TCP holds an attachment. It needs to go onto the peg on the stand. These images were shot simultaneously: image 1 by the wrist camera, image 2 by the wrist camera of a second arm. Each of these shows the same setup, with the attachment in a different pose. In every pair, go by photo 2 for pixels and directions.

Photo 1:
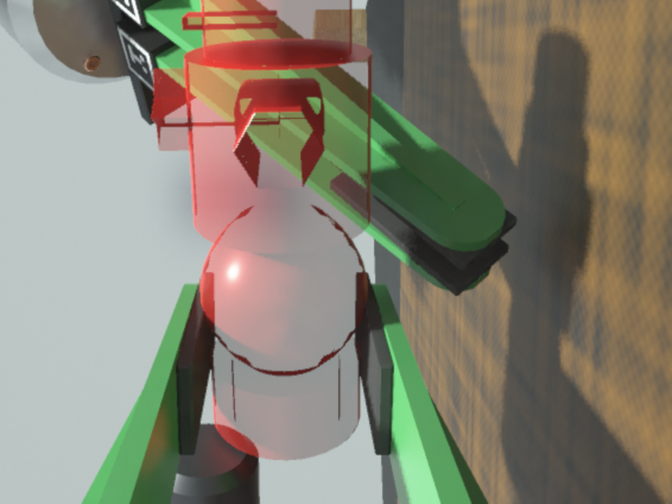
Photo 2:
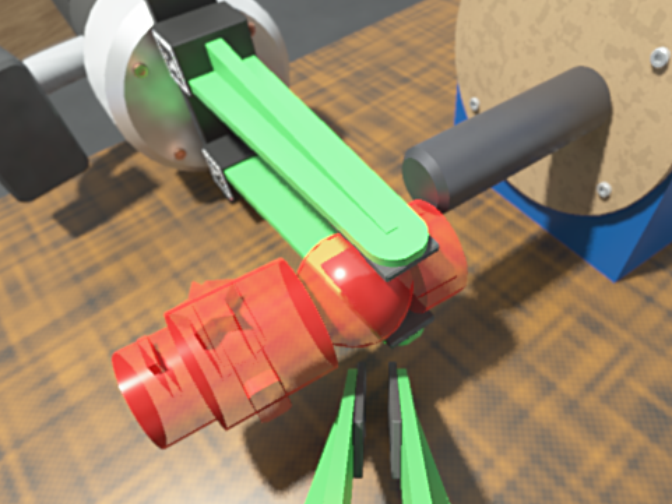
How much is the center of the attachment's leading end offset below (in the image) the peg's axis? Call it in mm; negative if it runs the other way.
+16

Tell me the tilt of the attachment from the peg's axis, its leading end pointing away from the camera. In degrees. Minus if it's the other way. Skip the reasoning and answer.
-1
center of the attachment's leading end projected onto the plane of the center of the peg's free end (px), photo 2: (439, 244)

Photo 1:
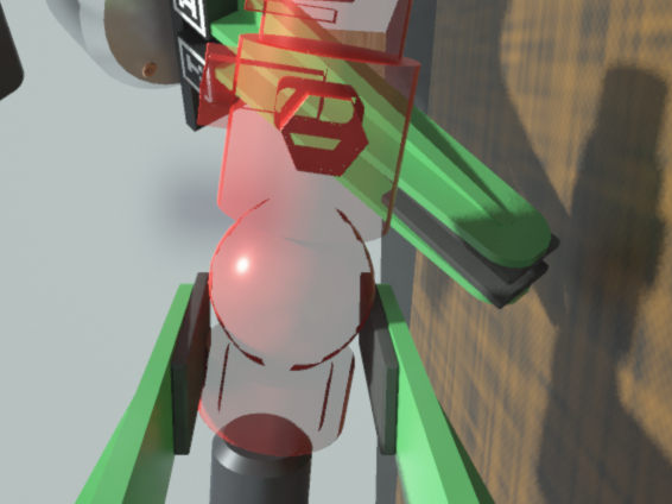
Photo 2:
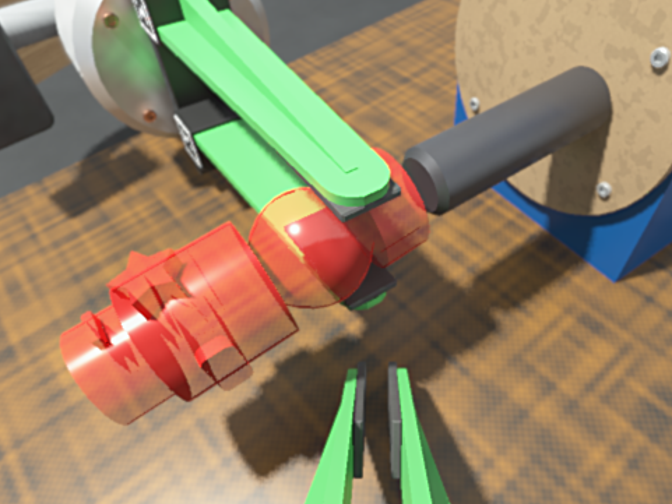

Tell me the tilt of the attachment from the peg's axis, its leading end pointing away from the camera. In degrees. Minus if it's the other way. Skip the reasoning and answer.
-4
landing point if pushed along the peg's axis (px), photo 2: (416, 186)

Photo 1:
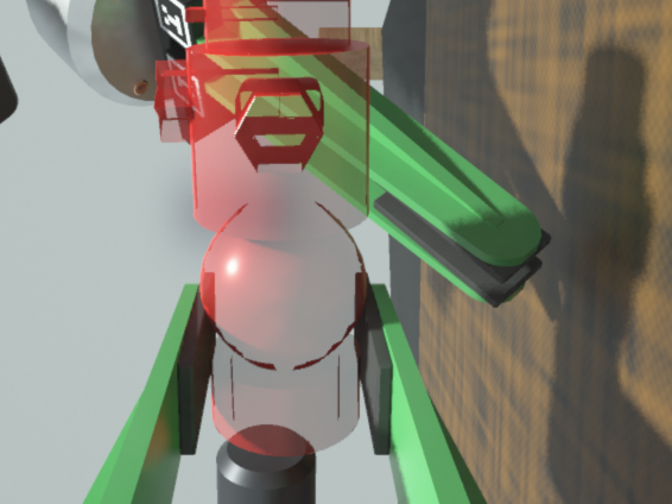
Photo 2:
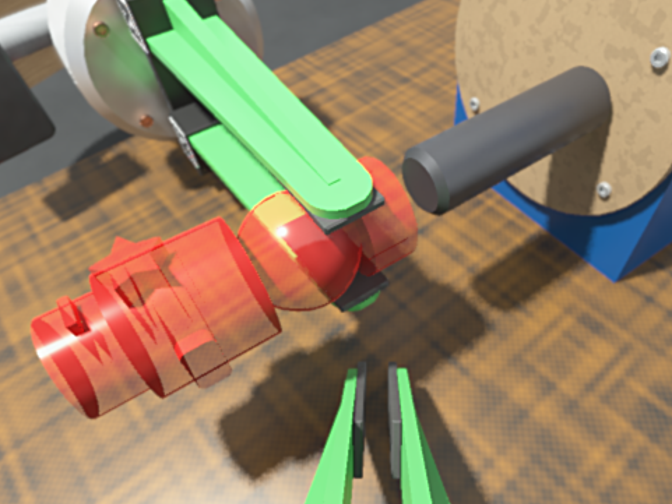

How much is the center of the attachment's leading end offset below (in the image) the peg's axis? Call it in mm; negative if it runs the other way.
+1

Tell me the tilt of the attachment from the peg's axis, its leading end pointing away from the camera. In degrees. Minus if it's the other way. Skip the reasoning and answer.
+1
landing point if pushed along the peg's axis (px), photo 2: (414, 192)
